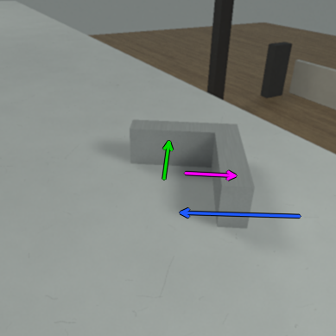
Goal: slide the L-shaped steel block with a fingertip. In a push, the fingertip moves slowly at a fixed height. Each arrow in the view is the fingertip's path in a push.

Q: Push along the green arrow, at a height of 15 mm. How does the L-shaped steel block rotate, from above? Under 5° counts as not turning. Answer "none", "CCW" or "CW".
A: CW
